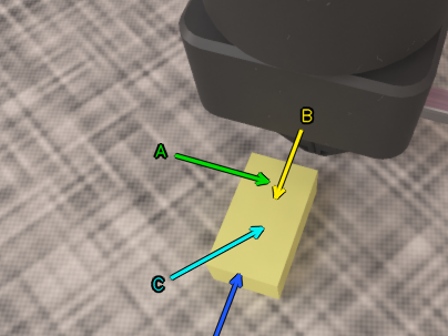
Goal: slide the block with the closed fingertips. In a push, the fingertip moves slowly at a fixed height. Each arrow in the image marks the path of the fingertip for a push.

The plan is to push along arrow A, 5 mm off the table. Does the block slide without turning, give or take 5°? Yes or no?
No

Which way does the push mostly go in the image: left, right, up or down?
right

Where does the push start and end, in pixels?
From [176, 155] to [267, 181]
